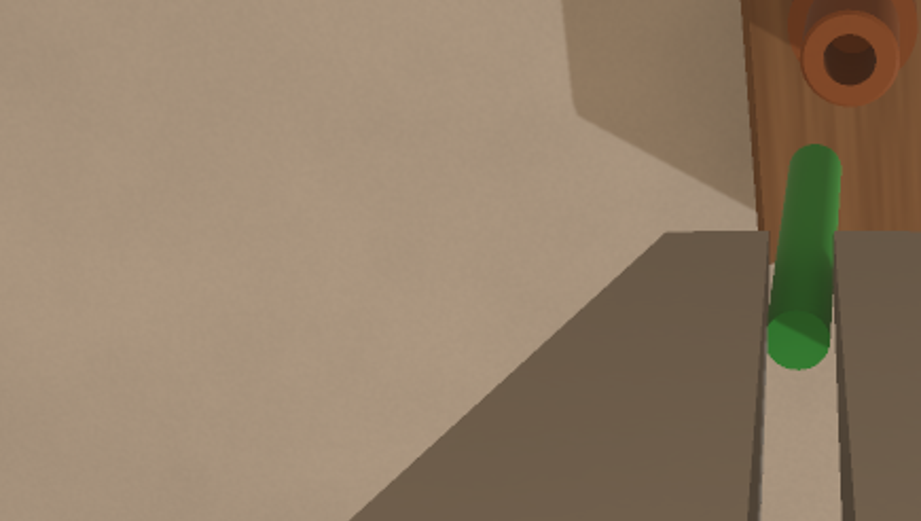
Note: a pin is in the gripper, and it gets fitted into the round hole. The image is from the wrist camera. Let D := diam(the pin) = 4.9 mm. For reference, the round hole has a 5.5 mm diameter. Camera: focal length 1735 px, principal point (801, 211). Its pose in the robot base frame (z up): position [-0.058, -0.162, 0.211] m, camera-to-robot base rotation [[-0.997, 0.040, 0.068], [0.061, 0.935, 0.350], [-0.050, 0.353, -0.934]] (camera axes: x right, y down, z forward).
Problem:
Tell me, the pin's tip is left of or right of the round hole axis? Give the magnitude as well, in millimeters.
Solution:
Left, 2.2 mm
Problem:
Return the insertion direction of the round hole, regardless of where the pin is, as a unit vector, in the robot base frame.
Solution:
[0.00, 0.00, -1.00]
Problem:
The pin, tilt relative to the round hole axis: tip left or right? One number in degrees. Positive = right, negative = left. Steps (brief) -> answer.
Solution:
Tip at (815, 168)
30 mm back along its center line: (800, 304)
If it were straight, that would be at (798, 296)
The difference has a component of 2.9 px right
At about 12.95 px/mm, that's 2.9 / 12.95 = 0.2 mm
Its back end leans asin(0.2 / 30) = 0° that way
Answer: 0
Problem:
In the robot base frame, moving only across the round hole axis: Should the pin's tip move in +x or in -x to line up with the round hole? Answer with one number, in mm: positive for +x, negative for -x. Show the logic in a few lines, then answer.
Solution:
Move right ≈ 2.2 mm, along [-0.99, 0.16, 0.00]
Move away from the camera ≈ -4.8 mm, along [0.16, 0.99, 0.00]
x: 2.2 × -0.99 + -4.8 × 0.16 = -2.9 mm
Answer: -2.9
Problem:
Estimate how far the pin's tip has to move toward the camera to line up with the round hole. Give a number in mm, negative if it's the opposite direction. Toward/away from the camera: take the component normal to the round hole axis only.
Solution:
4.8
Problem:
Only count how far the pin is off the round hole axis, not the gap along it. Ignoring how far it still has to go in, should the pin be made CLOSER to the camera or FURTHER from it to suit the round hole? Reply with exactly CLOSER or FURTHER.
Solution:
CLOSER
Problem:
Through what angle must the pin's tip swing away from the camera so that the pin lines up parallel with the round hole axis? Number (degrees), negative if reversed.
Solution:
1
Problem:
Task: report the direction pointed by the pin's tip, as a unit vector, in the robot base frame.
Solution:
[0.00, -0.02, -1.00]
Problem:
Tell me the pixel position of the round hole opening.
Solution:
(849, 60)
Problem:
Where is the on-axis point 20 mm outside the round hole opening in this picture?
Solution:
(844, 118)
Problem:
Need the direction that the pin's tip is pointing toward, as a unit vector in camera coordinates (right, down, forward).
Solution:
[0.04, -0.37, 0.93]
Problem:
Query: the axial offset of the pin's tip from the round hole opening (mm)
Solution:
21.1 mm
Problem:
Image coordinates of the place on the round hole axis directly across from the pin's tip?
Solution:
(844, 122)
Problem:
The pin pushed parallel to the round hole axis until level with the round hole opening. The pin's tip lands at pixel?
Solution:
(823, 102)
